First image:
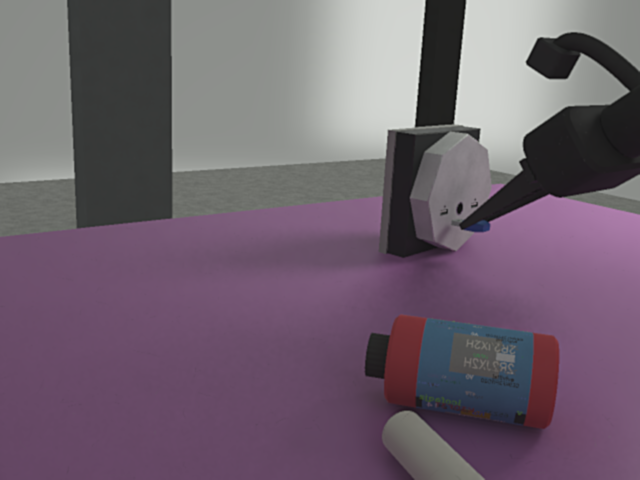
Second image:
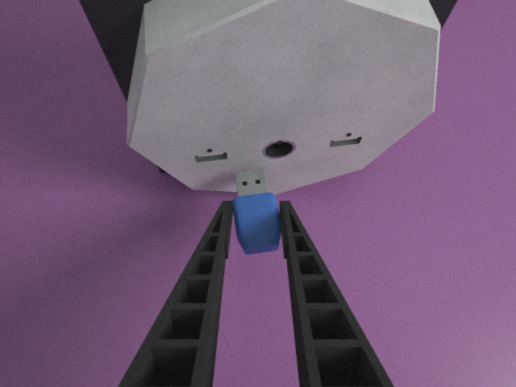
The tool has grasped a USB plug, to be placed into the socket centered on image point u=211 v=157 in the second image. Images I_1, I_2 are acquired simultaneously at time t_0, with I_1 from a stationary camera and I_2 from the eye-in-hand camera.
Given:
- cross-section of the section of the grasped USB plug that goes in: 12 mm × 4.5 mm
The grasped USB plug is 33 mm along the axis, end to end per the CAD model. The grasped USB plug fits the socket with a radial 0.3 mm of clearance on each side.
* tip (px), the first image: (454, 221)
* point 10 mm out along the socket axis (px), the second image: (213, 180)
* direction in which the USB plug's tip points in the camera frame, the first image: [-0.74, -0.18, 0.65]
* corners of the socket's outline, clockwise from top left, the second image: (193, 156), (226, 152), (227, 158), (195, 162)
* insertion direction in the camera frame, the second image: [-0.14, -0.90, 0.41]
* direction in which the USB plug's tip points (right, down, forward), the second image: [-0.14, -0.88, 0.45]
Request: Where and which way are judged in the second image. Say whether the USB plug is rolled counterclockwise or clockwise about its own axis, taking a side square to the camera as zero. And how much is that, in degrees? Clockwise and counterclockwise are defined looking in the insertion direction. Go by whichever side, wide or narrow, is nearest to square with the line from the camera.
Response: 3 degrees clockwise
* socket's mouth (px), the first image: (444, 212)
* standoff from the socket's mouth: 0.32 cm
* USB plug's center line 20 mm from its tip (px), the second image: (256, 217)
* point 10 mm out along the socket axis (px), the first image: (453, 214)
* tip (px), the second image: (249, 173)
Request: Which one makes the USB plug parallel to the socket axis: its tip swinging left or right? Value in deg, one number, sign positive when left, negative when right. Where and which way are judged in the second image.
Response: 0
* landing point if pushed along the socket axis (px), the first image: (451, 221)
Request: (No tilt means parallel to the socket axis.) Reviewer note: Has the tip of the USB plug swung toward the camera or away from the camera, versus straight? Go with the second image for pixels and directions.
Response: The tip has swung 2° away from the camera.
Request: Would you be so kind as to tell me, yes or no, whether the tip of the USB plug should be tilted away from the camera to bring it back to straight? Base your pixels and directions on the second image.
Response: No
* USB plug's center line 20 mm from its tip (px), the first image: (473, 225)
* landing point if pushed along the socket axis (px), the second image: (248, 166)
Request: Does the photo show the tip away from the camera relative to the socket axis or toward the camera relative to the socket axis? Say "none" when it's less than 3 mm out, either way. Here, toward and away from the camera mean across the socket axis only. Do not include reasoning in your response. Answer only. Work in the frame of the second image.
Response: away
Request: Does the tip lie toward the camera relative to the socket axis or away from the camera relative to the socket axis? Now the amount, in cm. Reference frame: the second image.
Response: 1.05 cm away
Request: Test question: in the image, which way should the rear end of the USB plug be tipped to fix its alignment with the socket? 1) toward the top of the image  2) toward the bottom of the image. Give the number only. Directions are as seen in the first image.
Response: 2
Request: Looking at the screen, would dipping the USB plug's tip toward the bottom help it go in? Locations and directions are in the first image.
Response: No
